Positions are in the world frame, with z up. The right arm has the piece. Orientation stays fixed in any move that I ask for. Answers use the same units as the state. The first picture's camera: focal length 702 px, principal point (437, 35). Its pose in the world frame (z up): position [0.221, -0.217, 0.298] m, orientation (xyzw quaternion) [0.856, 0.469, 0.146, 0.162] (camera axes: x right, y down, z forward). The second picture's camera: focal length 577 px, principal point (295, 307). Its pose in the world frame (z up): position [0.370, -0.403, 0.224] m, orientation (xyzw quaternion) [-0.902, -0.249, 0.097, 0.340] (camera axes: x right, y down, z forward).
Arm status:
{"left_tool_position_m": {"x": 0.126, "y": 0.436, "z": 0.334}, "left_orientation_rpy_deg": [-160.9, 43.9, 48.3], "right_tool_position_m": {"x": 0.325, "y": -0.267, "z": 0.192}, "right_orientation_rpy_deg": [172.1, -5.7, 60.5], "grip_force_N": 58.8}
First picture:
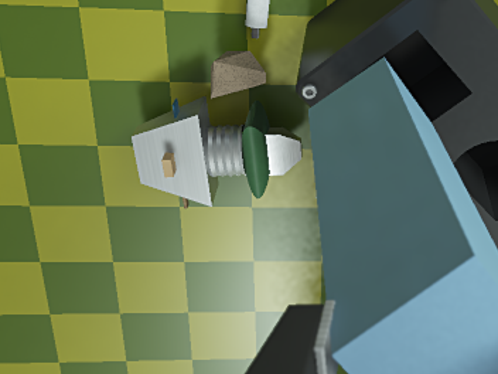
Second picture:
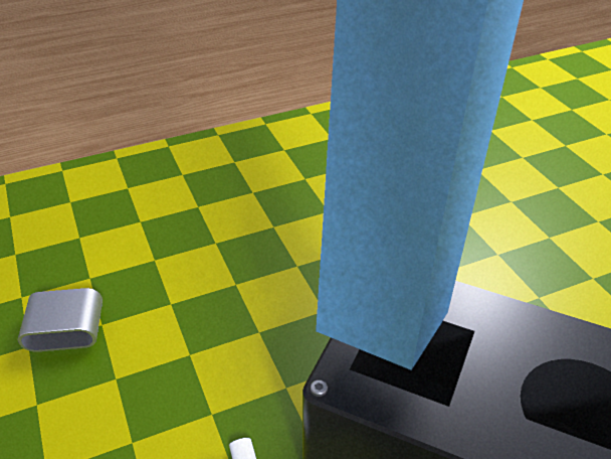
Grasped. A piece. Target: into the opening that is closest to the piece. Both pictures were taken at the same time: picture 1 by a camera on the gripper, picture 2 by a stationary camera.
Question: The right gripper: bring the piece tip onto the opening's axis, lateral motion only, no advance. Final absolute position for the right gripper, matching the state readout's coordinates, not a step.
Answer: {"x": 0.334, "y": -0.255, "z": 0.192}
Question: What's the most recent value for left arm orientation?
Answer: [-160.9, 43.9, 48.3]
